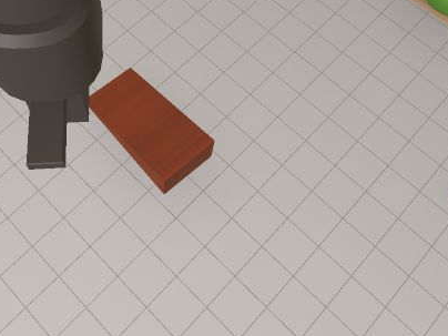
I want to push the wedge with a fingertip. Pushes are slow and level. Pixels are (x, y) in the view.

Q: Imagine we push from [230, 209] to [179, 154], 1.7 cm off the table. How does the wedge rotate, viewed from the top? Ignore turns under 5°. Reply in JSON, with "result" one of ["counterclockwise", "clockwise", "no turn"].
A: {"result": "no turn"}
